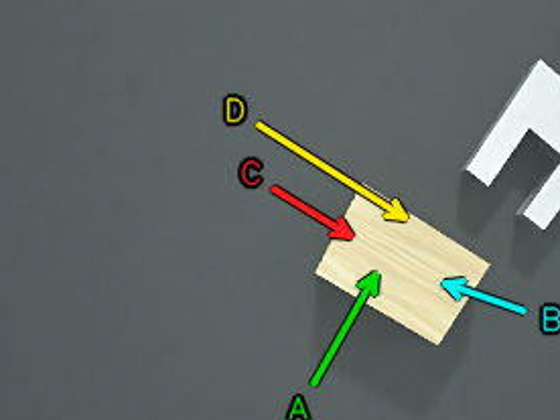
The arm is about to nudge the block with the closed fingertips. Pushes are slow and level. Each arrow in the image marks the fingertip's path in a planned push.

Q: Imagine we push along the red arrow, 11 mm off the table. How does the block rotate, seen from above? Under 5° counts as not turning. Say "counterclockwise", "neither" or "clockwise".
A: neither
